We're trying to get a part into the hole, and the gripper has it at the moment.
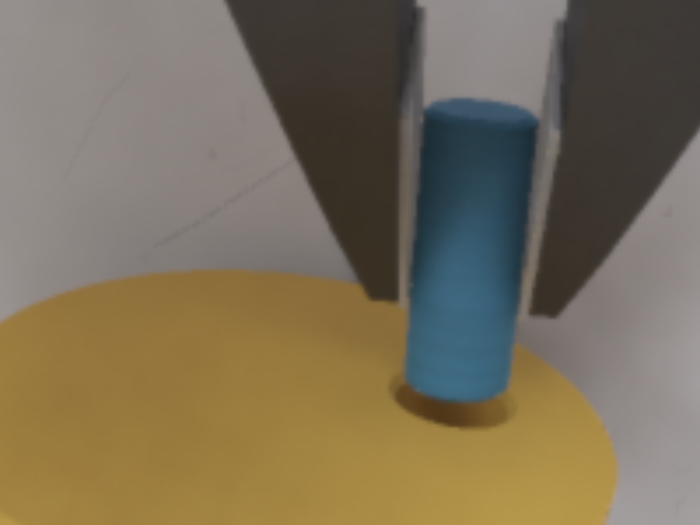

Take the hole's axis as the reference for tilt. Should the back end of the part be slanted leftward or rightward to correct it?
It should be slanted rightward.
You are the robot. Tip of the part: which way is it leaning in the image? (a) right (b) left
a
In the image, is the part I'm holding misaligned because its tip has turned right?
Yes
